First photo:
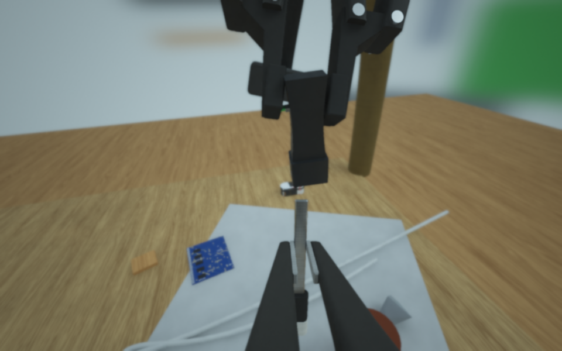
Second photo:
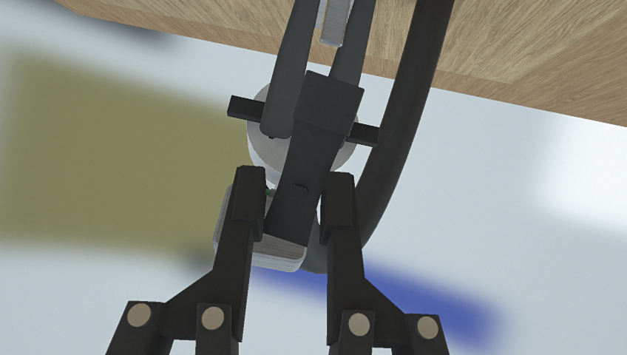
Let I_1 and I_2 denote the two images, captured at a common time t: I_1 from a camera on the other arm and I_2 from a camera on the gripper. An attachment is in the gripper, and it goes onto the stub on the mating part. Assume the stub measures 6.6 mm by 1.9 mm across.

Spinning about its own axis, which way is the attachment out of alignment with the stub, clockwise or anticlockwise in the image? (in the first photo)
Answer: It's out anticlockwise.

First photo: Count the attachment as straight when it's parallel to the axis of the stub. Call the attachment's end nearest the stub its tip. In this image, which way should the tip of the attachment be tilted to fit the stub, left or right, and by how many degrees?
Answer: Left, 4 degrees

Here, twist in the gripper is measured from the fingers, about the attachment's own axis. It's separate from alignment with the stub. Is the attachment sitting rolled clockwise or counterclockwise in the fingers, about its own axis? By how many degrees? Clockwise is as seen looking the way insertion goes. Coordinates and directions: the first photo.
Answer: counterclockwise, 5°

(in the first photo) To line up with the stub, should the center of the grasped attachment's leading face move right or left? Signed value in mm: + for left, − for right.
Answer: 3.1

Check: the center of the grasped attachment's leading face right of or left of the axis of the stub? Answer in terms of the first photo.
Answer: right

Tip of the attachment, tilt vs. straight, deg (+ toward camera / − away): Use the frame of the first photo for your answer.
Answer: -21°

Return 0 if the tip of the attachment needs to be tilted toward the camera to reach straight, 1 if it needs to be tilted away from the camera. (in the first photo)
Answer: 0

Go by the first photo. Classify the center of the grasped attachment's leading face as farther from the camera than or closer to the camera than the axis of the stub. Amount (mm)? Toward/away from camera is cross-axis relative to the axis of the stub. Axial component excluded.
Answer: farther, 1.2 mm
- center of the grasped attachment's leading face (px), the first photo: (308, 177)
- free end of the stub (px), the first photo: (301, 199)
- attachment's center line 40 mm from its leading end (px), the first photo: (305, 95)
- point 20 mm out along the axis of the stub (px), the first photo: (302, 160)
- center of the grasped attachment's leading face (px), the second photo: (335, 81)
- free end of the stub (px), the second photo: (330, 44)
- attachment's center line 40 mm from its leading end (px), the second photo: (291, 213)
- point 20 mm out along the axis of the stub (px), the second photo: (318, 109)
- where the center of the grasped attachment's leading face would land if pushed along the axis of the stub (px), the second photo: (342, 45)
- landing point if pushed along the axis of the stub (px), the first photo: (307, 199)
